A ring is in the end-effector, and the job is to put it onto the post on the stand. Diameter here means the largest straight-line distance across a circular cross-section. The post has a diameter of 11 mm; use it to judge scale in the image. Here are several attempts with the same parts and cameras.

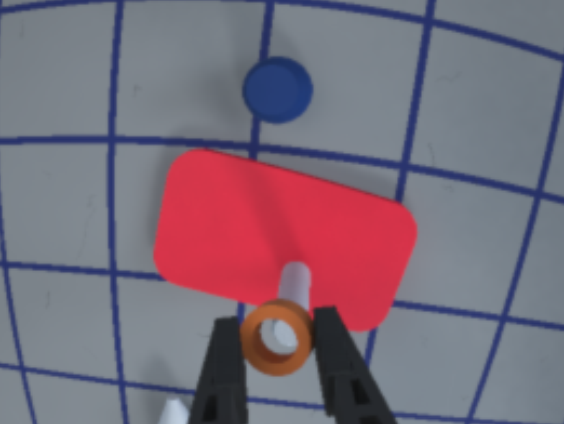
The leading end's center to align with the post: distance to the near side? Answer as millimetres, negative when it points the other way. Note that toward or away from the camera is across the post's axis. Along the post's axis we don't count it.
-6.0
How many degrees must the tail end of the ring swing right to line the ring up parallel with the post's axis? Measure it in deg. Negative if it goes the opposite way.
12.4
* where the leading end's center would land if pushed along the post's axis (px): (285, 312)

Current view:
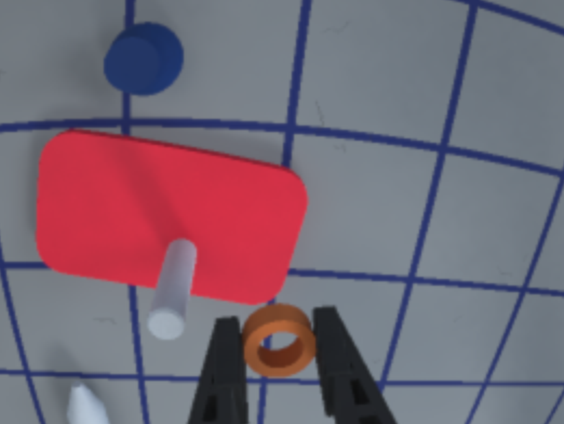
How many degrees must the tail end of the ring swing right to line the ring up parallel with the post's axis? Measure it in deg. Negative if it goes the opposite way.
-4.1
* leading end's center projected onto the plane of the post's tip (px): (275, 318)

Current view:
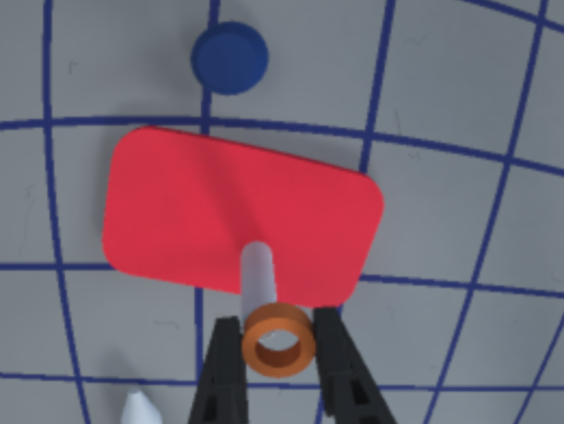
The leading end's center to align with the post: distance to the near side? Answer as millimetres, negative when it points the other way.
-0.5
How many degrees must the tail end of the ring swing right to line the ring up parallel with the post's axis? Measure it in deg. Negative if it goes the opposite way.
2.9
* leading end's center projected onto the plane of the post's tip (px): (277, 323)

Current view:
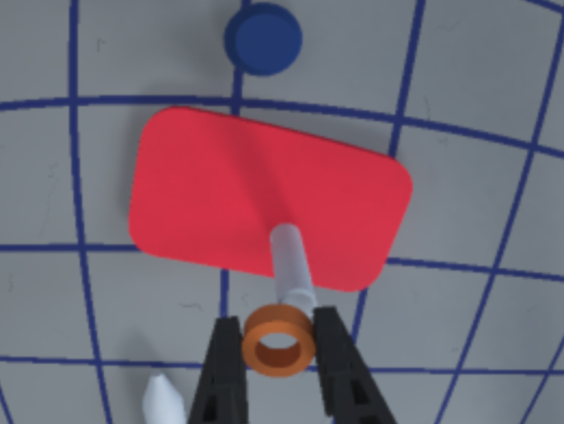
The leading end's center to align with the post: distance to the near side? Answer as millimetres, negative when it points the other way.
2.8
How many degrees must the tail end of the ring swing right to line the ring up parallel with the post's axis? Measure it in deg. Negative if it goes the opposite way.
4.9
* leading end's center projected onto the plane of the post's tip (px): (277, 318)

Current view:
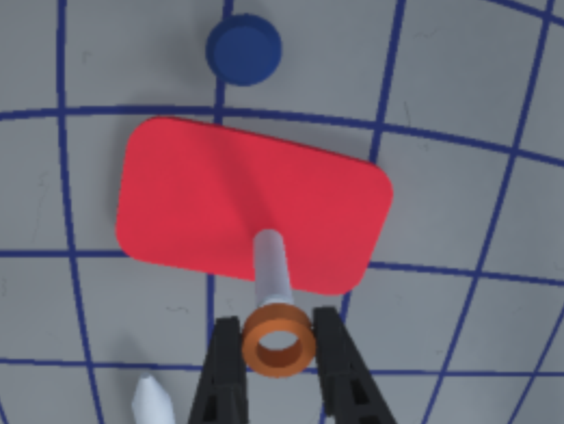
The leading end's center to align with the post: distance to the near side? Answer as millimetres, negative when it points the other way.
0.0
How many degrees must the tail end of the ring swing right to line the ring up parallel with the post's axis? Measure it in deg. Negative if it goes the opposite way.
0.0
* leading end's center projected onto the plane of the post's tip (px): (275, 312)

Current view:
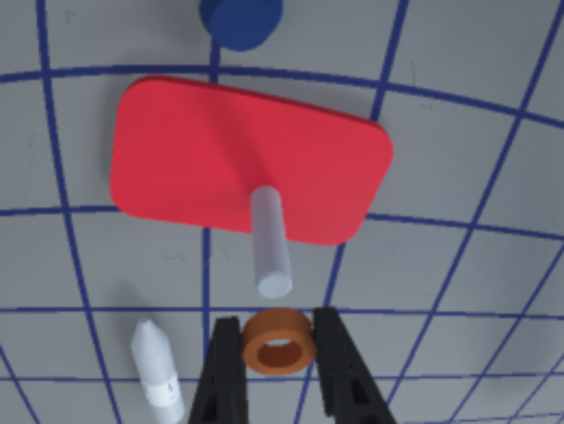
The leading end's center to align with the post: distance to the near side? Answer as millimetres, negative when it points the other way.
-0.4
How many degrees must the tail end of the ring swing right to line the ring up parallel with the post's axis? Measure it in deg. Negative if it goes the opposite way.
0.0
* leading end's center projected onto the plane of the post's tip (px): (272, 286)

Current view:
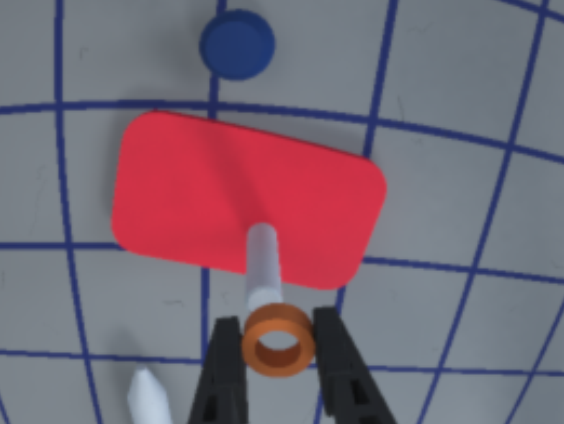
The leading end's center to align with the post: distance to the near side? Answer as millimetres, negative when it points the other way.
1.7
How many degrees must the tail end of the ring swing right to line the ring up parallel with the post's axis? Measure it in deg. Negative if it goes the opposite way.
3.9
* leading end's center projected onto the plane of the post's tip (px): (276, 308)

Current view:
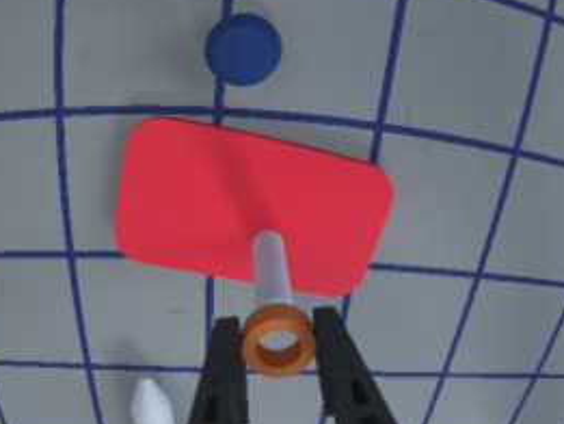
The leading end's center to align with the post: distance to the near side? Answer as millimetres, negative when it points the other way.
0.2
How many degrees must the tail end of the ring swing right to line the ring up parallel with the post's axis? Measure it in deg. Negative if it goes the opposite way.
0.0
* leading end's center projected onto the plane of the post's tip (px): (275, 315)
